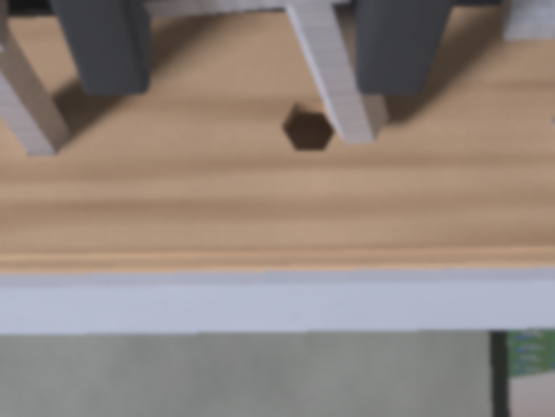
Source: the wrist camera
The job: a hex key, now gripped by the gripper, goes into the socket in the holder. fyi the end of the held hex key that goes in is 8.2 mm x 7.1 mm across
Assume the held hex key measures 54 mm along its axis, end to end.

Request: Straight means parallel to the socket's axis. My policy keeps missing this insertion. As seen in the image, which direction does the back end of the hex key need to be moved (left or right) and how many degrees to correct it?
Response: Right, 9 degrees
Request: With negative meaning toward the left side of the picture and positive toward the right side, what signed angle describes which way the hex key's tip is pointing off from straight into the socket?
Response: +9°
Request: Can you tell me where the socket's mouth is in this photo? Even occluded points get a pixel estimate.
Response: (309, 126)
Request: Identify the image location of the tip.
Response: (360, 120)
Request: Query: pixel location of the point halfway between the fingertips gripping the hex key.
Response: (253, 24)
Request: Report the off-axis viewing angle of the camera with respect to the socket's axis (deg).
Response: 19°
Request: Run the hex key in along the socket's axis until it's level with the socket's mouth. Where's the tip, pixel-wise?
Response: (359, 126)
